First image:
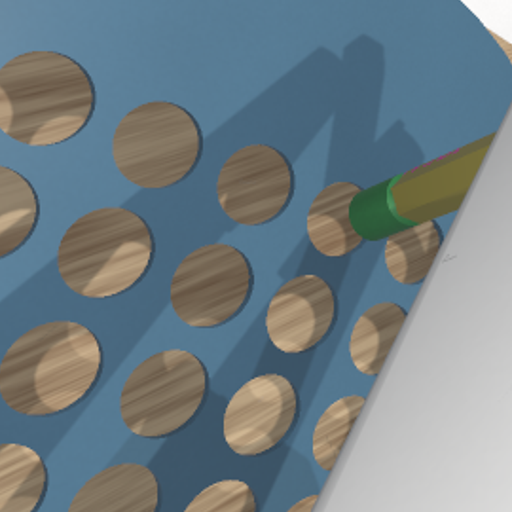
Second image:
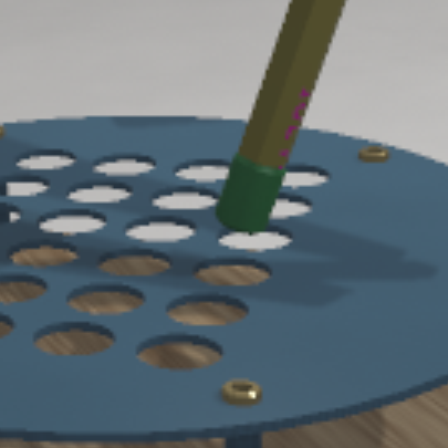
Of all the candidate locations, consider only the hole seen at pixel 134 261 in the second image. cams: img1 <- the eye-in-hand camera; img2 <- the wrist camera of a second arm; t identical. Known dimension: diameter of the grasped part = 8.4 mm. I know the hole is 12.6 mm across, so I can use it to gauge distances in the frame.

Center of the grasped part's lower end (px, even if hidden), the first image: [368, 216]
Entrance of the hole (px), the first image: [303, 314]
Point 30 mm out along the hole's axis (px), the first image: [413, 348]
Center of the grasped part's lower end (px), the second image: [238, 225]
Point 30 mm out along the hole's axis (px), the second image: [126, 94]
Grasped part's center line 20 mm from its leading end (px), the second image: [277, 114]
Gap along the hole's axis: 7.9 mm
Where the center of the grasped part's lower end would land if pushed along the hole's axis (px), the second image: [239, 270]
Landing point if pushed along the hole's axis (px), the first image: [341, 212]

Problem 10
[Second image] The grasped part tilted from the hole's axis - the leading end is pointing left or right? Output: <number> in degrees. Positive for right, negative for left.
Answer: -19

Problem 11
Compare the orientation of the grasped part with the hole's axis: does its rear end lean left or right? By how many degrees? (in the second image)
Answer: 19° right

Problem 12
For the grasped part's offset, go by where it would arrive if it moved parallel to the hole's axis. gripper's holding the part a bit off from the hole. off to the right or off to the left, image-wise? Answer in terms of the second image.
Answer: to the right

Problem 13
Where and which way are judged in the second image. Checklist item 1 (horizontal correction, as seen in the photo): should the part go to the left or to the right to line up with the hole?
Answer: Left

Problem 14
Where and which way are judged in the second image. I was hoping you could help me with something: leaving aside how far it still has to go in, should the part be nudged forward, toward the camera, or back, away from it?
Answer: back
